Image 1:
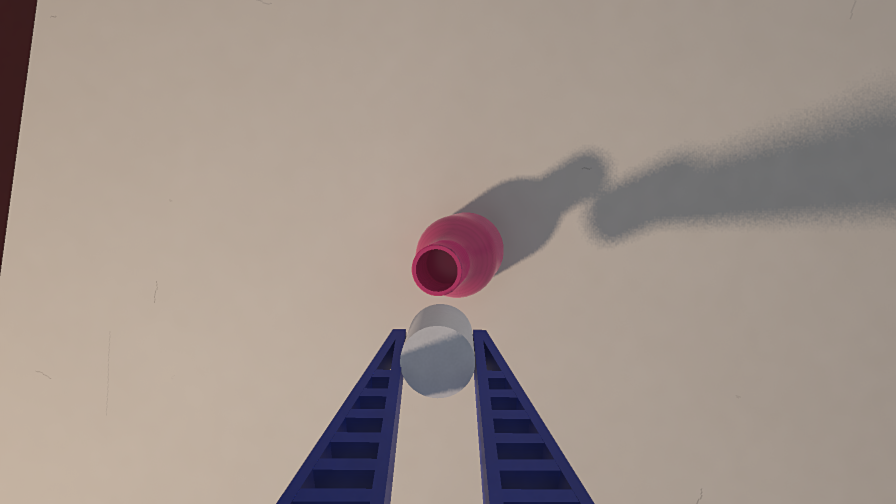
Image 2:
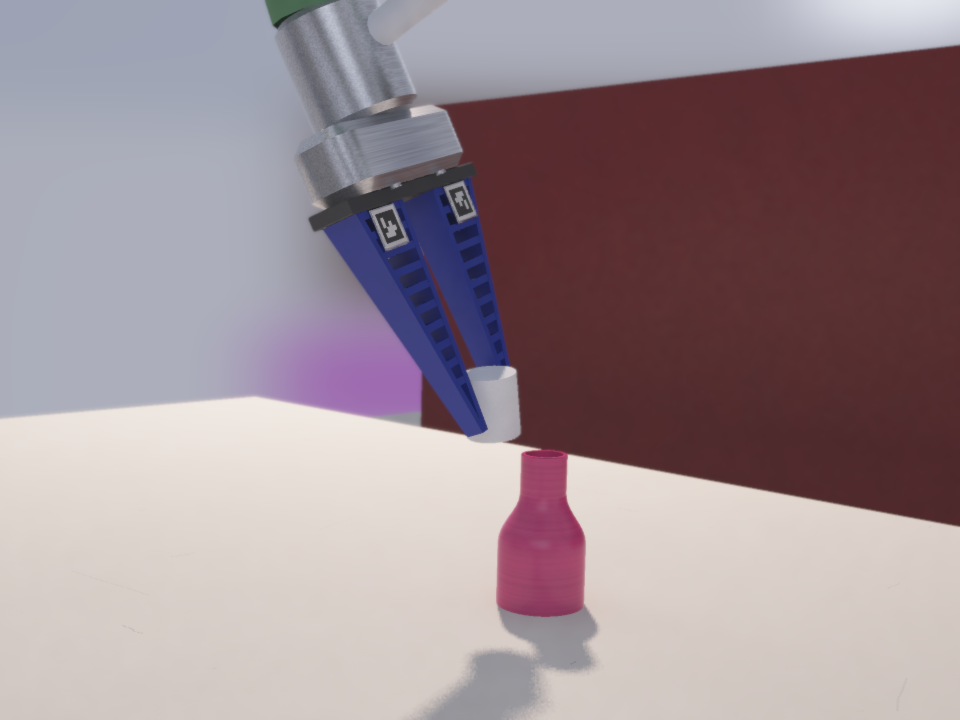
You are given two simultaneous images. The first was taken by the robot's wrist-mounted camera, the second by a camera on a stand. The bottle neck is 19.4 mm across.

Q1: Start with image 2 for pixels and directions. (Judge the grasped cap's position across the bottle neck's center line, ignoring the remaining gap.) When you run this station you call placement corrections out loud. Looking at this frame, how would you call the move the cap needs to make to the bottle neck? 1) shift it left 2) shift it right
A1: 2
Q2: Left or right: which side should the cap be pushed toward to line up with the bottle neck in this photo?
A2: right
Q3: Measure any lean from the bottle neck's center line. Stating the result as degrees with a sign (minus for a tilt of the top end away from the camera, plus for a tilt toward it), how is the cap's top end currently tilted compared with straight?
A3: +10°
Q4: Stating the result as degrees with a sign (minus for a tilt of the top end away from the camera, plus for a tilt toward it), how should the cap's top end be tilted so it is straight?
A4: -10°
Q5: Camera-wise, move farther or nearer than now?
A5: Nearer
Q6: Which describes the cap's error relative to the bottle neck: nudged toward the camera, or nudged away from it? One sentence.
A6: It's nudged away from the camera.
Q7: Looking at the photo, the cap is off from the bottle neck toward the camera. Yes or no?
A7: No
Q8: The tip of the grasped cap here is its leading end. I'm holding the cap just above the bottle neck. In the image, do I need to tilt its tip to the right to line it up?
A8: No
